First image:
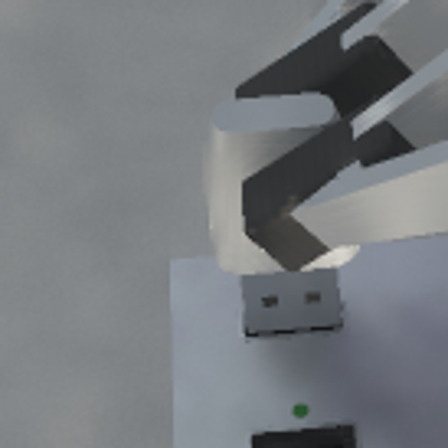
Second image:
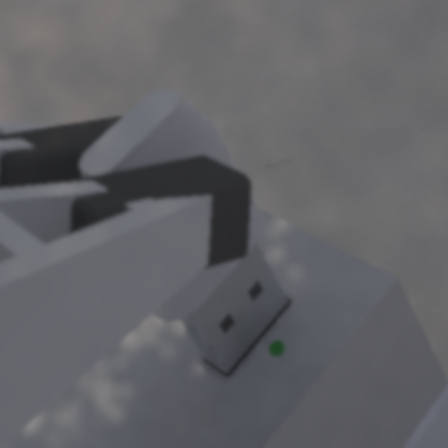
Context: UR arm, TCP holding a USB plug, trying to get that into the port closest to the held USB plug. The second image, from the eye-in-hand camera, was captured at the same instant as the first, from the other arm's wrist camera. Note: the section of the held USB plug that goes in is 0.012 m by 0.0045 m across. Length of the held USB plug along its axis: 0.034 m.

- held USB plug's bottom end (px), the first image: (293, 317)
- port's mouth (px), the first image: (293, 318)
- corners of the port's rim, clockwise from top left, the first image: (242, 308), (340, 299), (343, 328), (244, 337)
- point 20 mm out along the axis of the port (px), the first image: (282, 204)
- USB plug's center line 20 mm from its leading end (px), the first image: (282, 203)
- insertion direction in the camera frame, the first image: [0.02, 0.65, 0.76]
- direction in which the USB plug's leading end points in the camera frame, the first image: [0.02, 0.65, 0.76]
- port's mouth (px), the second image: (248, 330)
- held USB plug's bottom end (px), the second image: (247, 329)
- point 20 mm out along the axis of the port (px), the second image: (182, 219)
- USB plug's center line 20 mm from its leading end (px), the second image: (181, 218)
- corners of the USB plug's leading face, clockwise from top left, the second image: (265, 287), (290, 301), (227, 375), (203, 358)
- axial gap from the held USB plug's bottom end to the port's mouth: 0 mm
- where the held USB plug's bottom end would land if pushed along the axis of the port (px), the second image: (247, 330)
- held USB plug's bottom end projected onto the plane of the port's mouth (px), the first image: (293, 318)

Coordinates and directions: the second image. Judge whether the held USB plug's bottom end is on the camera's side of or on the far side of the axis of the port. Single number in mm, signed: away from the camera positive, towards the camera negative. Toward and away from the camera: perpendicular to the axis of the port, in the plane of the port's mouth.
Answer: 0

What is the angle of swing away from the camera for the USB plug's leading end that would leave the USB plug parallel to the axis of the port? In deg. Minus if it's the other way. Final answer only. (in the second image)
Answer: 0
